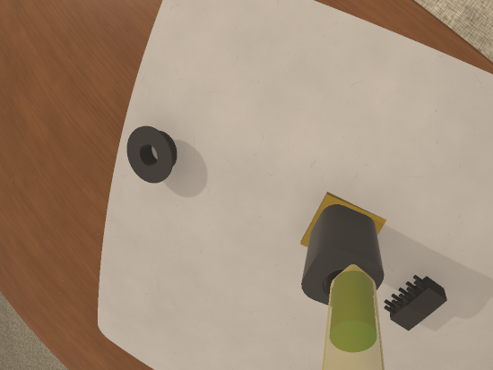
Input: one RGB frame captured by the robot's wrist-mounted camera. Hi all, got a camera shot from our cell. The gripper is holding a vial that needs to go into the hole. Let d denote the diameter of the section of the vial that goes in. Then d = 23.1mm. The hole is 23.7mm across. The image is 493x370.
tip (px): (353,268)
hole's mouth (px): (344,286)
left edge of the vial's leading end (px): (348,268)
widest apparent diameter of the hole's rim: 41 px
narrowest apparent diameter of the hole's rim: 30 px
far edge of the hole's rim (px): (345,301)
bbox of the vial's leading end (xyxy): [348, 264, 358, 272]
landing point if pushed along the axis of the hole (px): (353,266)
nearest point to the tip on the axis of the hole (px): (344,288)
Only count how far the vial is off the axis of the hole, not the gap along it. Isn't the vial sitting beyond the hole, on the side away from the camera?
No
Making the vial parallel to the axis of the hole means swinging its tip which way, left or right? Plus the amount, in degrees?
1° left
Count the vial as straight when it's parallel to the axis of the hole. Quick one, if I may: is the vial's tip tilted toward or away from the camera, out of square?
Away
